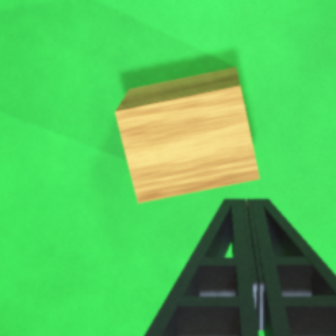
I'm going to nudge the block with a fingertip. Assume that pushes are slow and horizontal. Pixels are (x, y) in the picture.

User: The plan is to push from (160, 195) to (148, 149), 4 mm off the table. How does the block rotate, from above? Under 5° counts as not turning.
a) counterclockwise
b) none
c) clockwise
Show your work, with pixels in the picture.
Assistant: In the picture, it goes mostly up.
The center of mass is at (190, 131). Projected to the push's height, it's at (191, 120).
The push's line passes left of the center of mass.
Pushing up, left of the center of mass, turns it clockwise.
Answer: c
